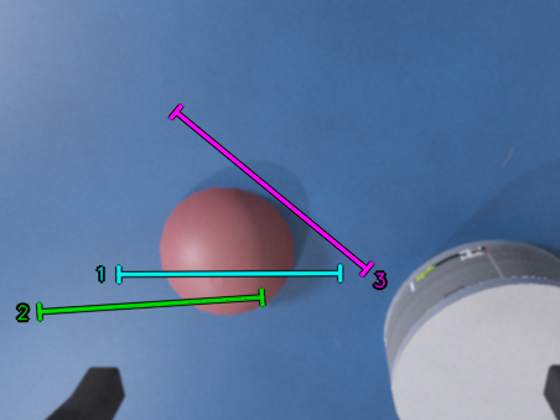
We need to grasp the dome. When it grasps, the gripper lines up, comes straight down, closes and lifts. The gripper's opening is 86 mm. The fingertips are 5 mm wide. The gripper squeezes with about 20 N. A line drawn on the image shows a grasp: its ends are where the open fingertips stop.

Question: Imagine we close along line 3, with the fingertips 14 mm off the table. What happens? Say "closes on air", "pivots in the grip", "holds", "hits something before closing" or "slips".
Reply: closes on air
